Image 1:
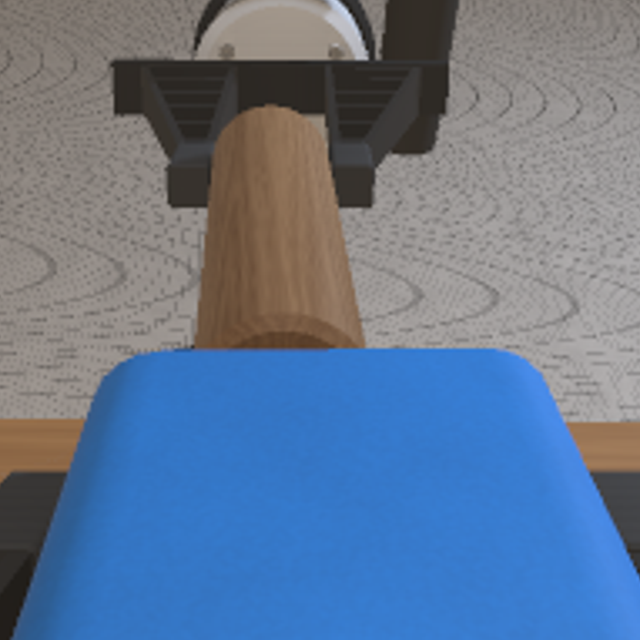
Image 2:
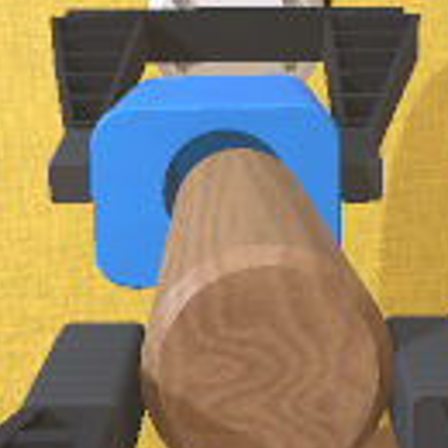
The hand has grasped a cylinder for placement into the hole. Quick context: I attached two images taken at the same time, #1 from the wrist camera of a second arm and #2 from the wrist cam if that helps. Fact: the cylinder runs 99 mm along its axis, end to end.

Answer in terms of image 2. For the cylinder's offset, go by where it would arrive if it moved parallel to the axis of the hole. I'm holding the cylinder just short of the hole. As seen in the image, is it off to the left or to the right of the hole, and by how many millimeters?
To the right, 3.0 mm
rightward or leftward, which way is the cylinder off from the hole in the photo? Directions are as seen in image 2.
rightward
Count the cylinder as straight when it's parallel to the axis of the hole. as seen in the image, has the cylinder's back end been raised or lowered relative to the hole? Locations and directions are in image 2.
it's been raised.
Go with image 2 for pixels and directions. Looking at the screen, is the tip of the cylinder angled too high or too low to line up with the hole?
Too low
